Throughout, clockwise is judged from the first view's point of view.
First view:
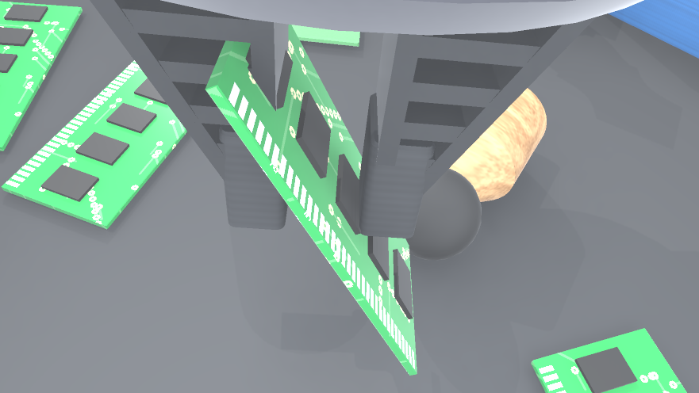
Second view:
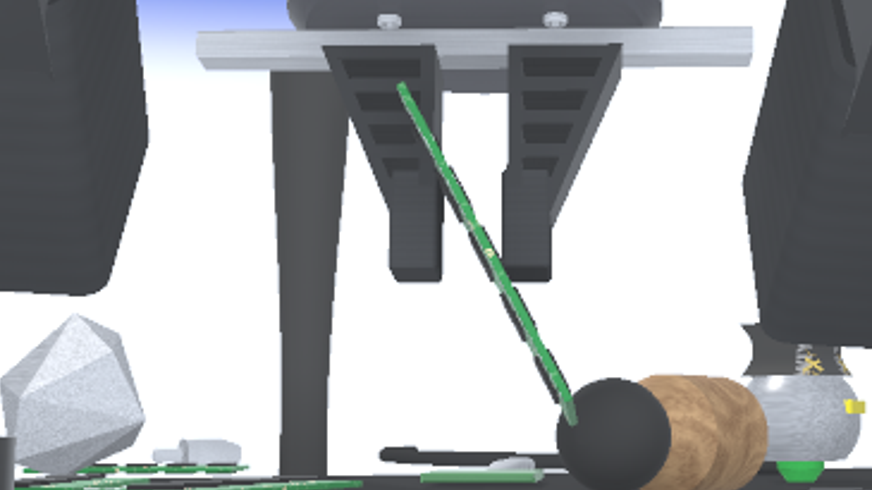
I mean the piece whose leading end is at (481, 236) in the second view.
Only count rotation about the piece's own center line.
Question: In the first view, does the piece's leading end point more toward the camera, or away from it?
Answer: Toward
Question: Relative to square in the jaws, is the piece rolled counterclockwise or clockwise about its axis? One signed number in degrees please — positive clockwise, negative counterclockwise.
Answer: -28
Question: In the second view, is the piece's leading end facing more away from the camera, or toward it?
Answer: Toward
